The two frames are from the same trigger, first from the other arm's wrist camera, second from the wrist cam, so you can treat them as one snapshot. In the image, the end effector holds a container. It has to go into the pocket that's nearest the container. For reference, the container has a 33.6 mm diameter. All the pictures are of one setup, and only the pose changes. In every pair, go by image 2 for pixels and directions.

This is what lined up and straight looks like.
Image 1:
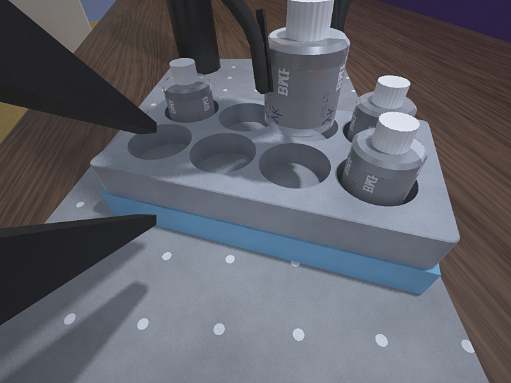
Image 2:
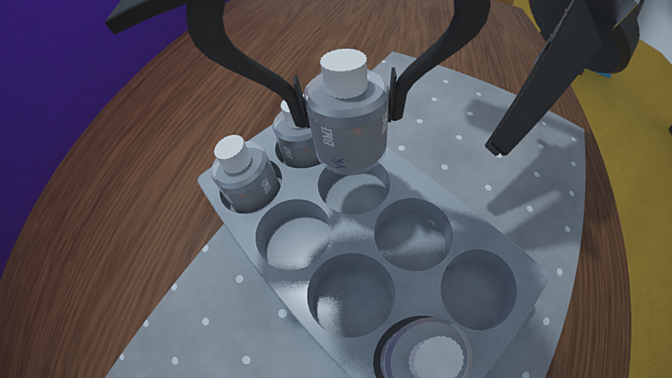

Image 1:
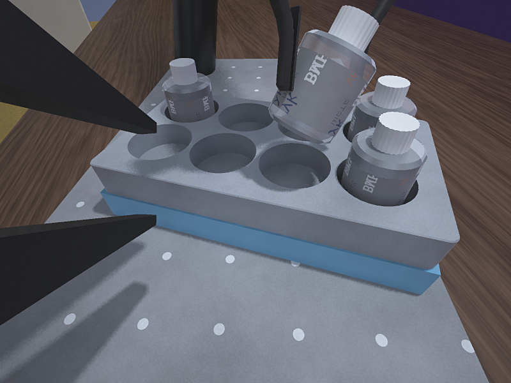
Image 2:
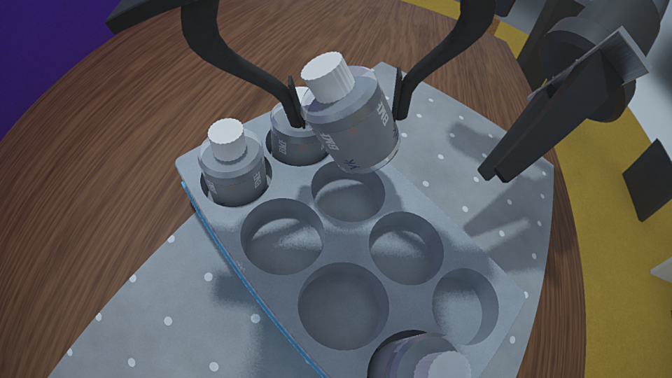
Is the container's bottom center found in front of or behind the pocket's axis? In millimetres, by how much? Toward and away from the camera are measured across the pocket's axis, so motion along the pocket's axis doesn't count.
Behind, 6.9 mm
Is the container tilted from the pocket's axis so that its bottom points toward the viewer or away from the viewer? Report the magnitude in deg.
Away, 10.7 deg
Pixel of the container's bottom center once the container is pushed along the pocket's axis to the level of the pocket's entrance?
(357, 180)

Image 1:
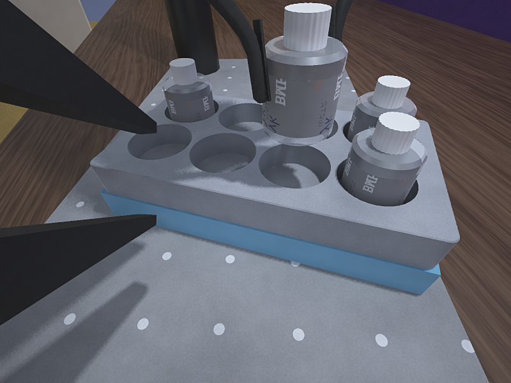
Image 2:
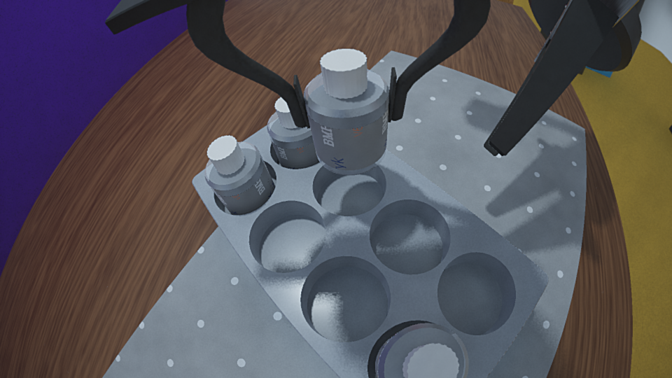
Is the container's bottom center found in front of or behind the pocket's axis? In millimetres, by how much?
Behind, 2.1 mm
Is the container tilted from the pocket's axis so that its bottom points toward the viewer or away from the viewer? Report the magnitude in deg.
0.0 deg
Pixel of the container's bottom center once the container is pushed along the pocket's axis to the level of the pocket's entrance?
(353, 179)
